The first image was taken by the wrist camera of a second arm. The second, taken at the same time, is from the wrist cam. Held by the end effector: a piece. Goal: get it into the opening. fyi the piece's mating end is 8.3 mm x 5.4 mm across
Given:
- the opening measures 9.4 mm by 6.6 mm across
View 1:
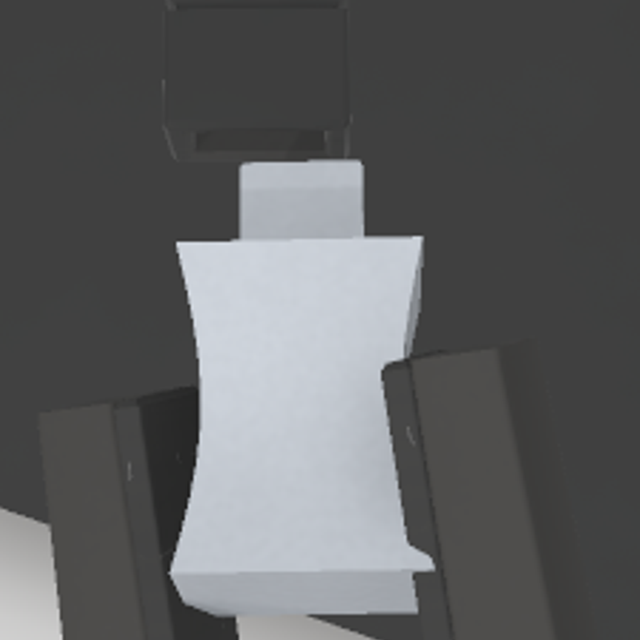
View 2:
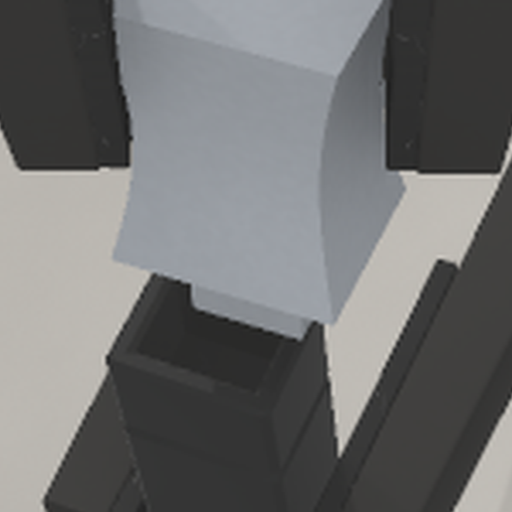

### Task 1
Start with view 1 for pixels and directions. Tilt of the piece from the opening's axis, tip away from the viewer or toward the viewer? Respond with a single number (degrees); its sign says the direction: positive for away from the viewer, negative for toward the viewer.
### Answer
10
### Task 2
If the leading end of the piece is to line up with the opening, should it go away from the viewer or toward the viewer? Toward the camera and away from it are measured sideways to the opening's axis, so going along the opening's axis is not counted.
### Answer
away
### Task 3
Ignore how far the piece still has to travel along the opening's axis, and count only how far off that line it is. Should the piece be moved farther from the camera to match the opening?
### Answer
Yes
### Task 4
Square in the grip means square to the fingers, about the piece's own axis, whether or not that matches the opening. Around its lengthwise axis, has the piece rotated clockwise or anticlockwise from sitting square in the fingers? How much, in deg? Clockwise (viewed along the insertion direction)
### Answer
clockwise, 21°
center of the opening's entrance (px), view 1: (258, 145)
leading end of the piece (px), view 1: (302, 177)
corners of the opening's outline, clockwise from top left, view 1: (188, 133), (325, 132), (325, 156), (195, 157)
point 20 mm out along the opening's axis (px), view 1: (258, 428)
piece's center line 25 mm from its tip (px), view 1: (305, 534)
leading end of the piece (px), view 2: (262, 298)
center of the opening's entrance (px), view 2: (213, 332)
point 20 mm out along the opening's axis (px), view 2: (179, 160)
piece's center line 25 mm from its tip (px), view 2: (256, 21)
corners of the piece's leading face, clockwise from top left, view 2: (225, 258), (328, 288), (300, 339), (196, 308)
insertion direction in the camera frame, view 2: [0.07, 0.51, 0.86]
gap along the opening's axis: 3 mm
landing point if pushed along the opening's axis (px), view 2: (265, 321)
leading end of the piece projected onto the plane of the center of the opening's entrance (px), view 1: (302, 137)
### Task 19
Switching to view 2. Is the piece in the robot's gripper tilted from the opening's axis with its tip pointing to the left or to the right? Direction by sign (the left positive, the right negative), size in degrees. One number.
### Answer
6
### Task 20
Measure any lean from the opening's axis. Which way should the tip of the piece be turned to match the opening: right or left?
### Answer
Right
